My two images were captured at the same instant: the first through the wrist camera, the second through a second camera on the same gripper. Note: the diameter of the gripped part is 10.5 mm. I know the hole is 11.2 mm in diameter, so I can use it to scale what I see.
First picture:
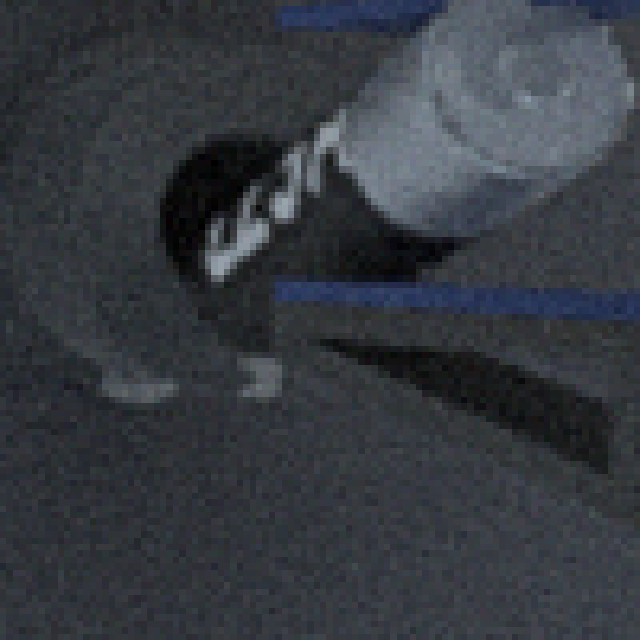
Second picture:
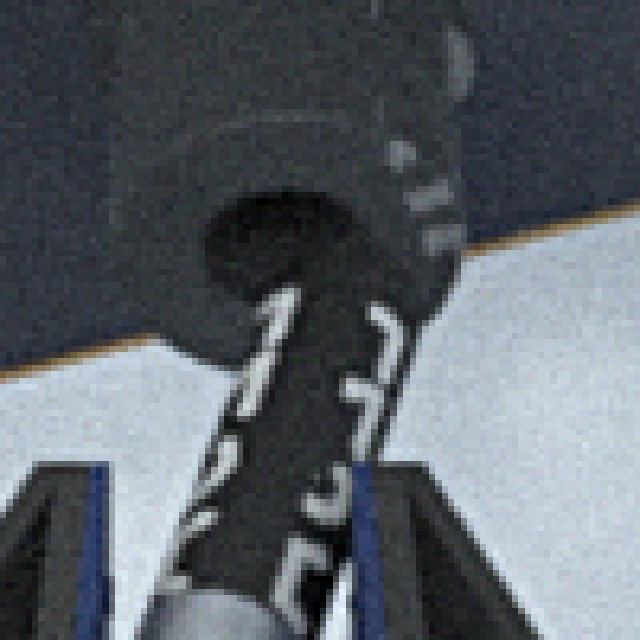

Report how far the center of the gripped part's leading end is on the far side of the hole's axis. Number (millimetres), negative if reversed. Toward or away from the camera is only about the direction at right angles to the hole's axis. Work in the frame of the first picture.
0.5

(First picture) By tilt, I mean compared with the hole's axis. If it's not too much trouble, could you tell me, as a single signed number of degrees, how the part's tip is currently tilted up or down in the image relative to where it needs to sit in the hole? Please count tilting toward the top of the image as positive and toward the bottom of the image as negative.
-15°

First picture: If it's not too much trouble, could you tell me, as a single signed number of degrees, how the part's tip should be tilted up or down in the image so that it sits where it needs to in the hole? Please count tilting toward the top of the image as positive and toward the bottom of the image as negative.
+15°
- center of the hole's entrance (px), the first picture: (242, 219)
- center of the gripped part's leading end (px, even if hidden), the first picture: (266, 283)
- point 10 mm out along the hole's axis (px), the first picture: (288, 220)
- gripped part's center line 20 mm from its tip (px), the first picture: (368, 203)
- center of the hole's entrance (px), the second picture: (286, 256)
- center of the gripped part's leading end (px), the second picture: (351, 295)
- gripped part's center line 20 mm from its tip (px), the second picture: (275, 508)
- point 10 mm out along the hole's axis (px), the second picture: (288, 360)
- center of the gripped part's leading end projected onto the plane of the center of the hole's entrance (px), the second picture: (349, 252)
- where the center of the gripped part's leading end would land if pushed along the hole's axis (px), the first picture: (247, 281)
